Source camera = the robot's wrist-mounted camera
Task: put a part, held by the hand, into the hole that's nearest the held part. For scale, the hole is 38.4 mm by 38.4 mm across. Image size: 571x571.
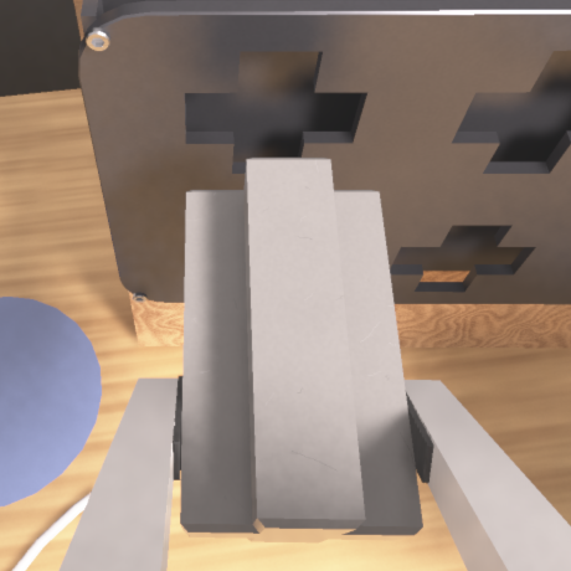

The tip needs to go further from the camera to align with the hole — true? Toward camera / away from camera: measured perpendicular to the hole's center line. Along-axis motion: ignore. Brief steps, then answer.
Tip at (278, 206), hole at (272, 119)
Gap along the axis ≈ 22.5 mm
Pushed straight in, it lands at (272, 123)
Its miss has a component of 3.6 px further from the camera
Scale that way ≈ 3.1 px/mm
Offset = 3.6 / 3.1 = 1.2 mm
=> no

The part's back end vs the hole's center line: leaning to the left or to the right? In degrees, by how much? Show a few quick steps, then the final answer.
Tip at (278, 206)
50 mm back along its center line: (291, 460)
If it were straight, that would be at (296, 454)
The difference has a component of 5.4 px to the left
At about 6.04 px/mm, that's 5.4 / 6.04 = 0.9 mm
Its back end leans asin(0.9 / 50) = 1° that way, so its tip points to the right
=> left, 1 deg

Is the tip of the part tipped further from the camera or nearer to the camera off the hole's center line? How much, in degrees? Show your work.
If it were straight, the part would be seen about 55° from end-on
It's seen about 60° from end-on
Its back end leans 60 - 55 = 5° further from the camera, so its tip points nearer to the camera
=> nearer, 5 deg

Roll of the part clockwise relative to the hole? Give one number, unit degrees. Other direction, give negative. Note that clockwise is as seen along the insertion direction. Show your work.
Across its tip, its midline runs from (193, 206) to (364, 206)
Matched to the hole, that would run from (193, 205) to (363, 206)
So it's rolled about 1° anticlockwise
=> -1

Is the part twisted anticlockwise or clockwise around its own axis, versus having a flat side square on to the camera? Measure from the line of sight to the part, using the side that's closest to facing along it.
clockwise
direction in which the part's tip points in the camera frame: [0.01, -0.89, 0.45]
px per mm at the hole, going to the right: 4.6
